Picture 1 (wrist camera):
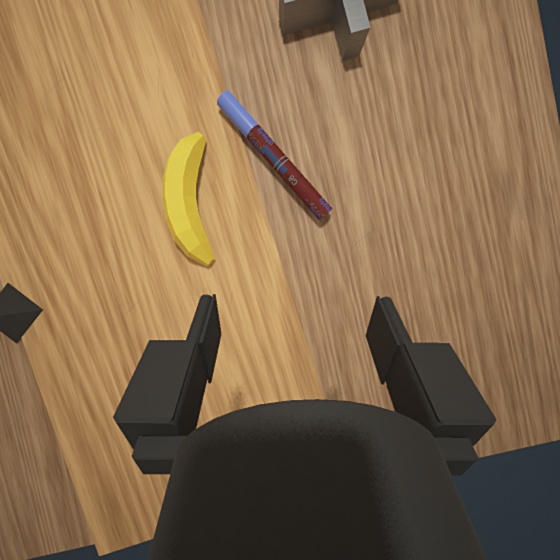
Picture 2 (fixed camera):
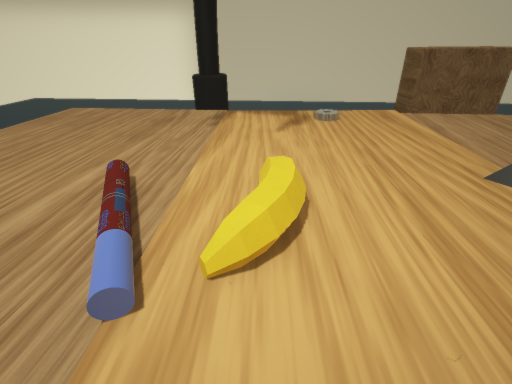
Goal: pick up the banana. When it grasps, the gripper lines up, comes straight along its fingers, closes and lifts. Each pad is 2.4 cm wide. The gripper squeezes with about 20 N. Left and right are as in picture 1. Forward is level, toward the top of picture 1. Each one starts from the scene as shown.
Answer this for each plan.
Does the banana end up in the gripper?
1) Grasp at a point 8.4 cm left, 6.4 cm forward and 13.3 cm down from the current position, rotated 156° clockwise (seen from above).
Yes
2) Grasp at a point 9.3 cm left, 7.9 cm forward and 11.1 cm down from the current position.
No
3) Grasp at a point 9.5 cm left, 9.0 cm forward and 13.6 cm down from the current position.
Yes
